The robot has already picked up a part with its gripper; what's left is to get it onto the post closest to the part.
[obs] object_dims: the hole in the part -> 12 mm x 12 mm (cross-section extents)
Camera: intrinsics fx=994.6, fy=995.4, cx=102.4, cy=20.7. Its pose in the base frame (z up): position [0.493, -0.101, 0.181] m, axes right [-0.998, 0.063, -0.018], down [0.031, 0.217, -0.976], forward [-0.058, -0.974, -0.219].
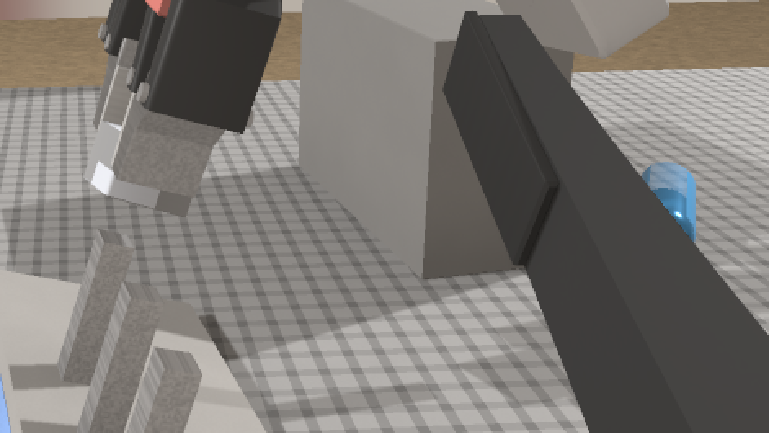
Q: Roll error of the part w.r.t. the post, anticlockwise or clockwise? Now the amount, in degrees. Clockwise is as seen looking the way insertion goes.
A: Anticlockwise, 0.9 deg
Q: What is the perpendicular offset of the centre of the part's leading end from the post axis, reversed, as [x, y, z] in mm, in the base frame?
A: [1.0, -1.1, 0.3]
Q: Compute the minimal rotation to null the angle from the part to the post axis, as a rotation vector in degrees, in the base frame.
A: [-9, 3, -3]
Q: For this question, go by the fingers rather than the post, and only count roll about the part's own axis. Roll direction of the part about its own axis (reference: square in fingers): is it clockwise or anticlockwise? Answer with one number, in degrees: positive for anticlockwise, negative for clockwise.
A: 4.7
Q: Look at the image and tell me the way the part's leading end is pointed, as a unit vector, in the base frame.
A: [0.33, 0.21, -0.92]
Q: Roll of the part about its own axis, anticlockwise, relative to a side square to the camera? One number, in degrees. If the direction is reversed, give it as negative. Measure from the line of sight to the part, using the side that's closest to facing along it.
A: 20.3
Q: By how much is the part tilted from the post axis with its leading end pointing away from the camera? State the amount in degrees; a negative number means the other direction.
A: -10.2
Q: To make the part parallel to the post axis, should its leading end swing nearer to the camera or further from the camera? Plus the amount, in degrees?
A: Further, 10.2 deg
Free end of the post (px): [115, 238]
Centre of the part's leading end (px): [133, 197]
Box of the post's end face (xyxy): [97, 229, 134, 248]
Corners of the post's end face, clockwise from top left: [97, 229], [127, 234], [134, 248], [104, 242]
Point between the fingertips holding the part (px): [139, 157]
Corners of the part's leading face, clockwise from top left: [82, 176], [158, 198], [187, 218], [104, 195]
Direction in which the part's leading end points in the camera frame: [-0.30, 0.95, -0.03]
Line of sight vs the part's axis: 82.5 deg
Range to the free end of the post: 28.1 cm
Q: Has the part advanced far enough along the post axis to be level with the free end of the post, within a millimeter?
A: No
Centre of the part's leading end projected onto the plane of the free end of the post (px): [119, 240]
